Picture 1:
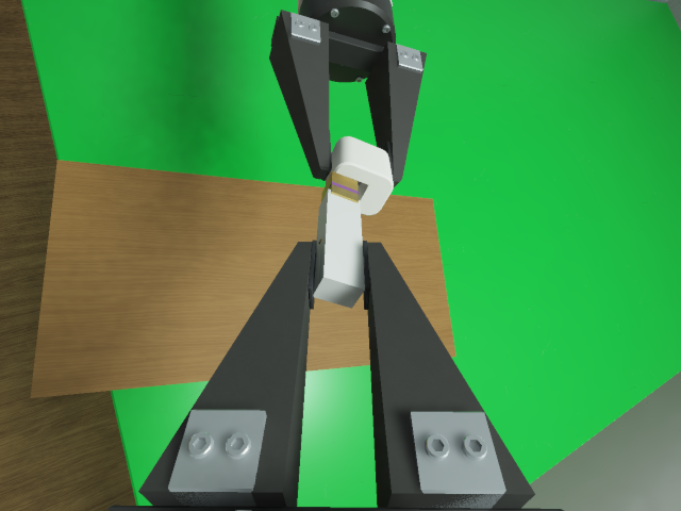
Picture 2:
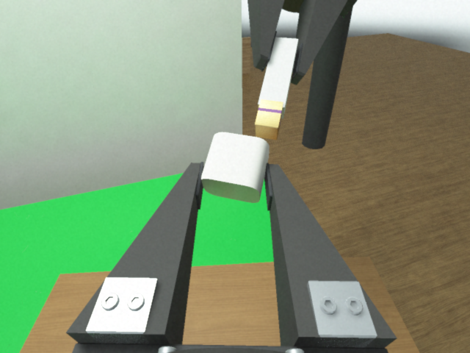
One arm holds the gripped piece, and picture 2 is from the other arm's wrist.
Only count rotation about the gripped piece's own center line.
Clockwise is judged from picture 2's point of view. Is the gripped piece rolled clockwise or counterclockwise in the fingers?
Counterclockwise

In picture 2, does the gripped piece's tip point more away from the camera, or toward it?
Toward
